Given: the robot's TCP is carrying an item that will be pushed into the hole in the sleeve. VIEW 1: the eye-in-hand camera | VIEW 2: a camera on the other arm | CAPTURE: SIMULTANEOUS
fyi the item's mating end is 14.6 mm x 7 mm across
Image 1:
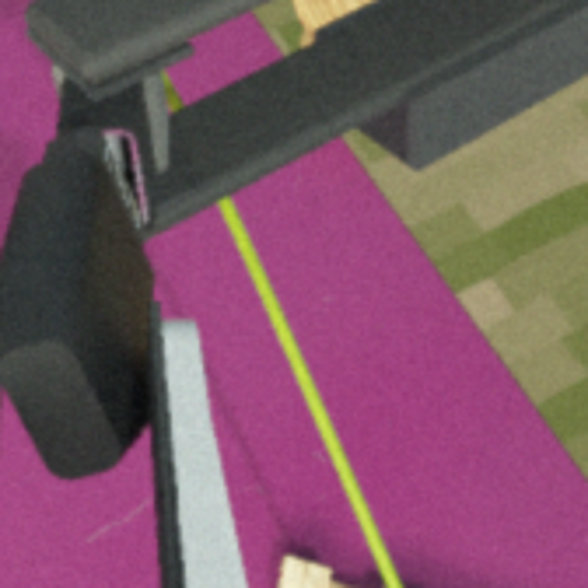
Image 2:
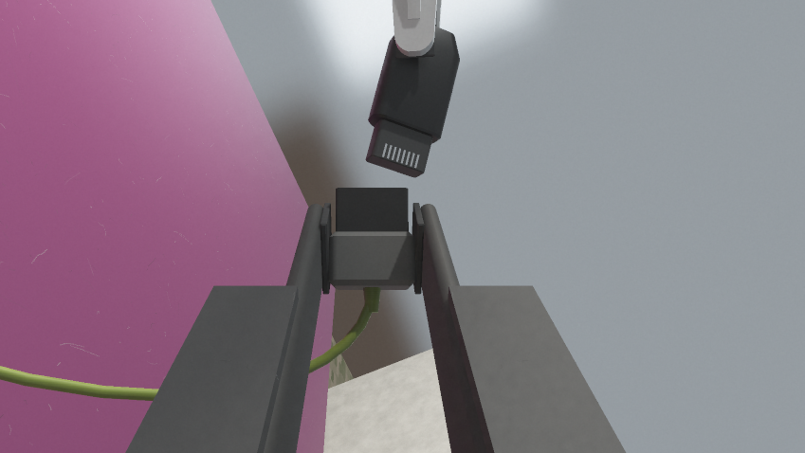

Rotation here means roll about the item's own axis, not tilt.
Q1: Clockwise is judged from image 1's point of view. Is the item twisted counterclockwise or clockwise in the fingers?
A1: counterclockwise
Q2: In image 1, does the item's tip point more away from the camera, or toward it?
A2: away
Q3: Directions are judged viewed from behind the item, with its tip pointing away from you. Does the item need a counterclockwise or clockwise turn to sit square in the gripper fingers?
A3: clockwise
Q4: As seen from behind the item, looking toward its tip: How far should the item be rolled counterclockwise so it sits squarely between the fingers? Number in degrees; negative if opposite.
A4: -24
